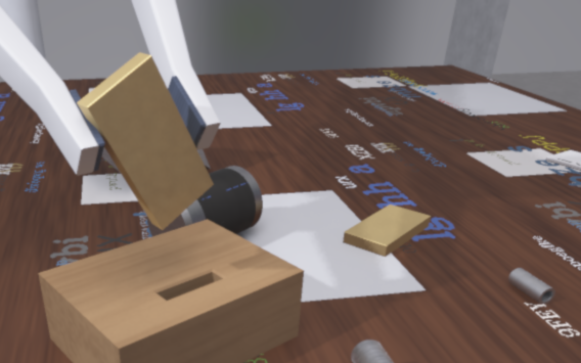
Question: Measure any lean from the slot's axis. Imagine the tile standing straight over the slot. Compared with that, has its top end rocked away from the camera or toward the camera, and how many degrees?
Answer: Toward the camera, 17 degrees.

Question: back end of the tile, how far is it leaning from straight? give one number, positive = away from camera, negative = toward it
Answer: -17°

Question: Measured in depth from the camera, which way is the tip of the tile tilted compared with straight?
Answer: Away from the camera

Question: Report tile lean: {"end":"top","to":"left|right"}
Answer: {"end":"top","to":"left"}

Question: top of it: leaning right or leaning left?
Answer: left

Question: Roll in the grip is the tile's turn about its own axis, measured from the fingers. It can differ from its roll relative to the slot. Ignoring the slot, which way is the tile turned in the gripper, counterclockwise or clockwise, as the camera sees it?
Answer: It's turned counterclockwise in the gripper.

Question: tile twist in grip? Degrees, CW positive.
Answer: -3°

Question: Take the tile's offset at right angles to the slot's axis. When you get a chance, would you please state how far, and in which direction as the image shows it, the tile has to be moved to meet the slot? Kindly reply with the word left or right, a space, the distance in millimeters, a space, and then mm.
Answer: right 1.4 mm

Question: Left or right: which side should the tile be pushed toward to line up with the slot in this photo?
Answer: right

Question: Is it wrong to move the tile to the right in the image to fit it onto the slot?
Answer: No

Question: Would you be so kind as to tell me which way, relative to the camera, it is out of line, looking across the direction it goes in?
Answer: Away from the camera

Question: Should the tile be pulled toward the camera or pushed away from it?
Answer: pulled

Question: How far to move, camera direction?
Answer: 6.2 mm toward the camera.
